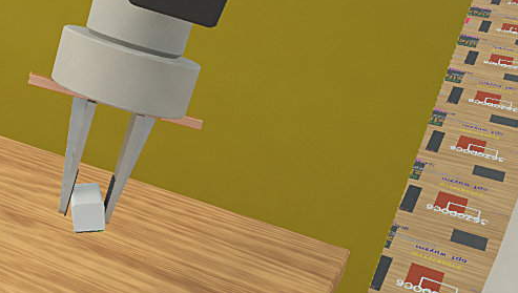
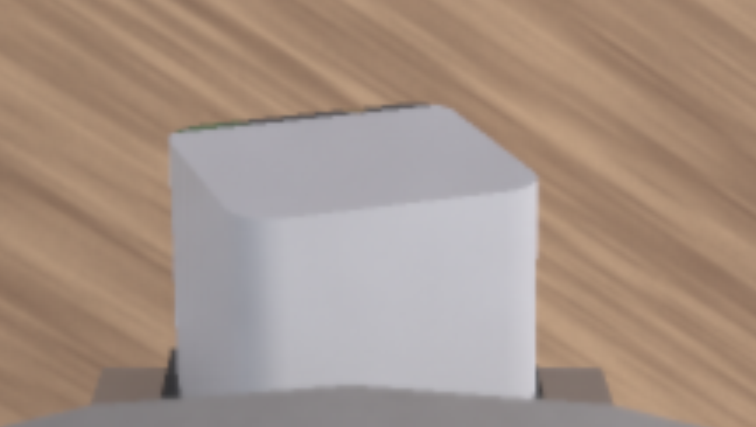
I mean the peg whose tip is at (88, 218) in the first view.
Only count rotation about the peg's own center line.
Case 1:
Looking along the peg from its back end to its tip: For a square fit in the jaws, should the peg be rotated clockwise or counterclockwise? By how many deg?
18 deg counterclockwise

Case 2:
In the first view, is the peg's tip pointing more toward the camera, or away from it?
Toward
